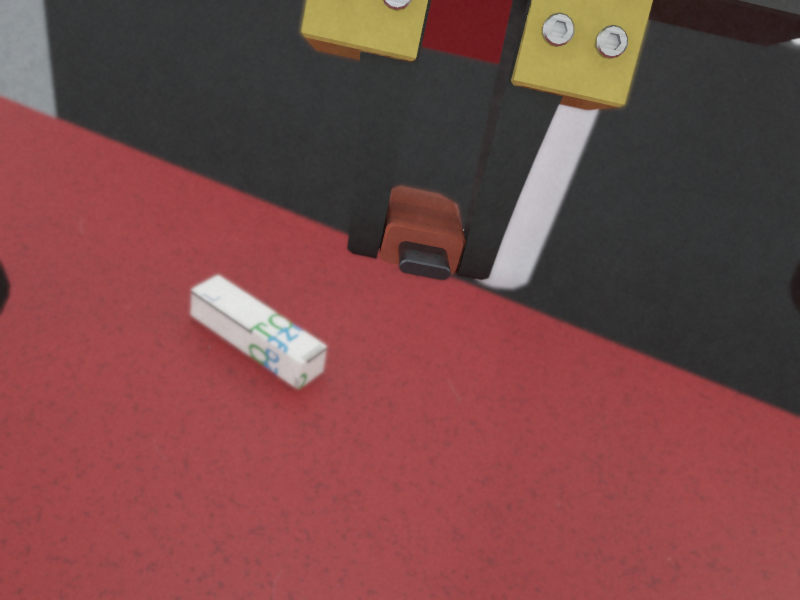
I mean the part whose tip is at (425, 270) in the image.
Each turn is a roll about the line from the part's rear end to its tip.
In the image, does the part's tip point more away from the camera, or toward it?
toward

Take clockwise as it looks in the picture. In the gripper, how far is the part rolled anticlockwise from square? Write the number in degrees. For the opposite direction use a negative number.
-1
